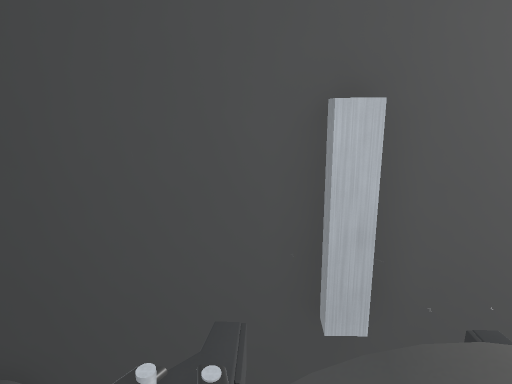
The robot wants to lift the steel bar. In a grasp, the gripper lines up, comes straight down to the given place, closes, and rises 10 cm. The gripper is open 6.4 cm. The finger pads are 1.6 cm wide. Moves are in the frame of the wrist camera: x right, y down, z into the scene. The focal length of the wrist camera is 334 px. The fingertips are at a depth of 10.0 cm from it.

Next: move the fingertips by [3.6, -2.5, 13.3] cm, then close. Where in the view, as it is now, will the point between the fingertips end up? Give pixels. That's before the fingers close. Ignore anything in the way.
[348, 224]

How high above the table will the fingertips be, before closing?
1.3 cm

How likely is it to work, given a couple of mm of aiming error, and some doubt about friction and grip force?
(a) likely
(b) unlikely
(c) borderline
a

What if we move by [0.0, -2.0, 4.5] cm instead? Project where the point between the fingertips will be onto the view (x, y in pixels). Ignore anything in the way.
[322, 255]

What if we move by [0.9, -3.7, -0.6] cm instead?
[389, 228]

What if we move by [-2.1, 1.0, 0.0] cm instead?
[283, 383]

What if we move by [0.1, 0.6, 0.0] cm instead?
[355, 368]
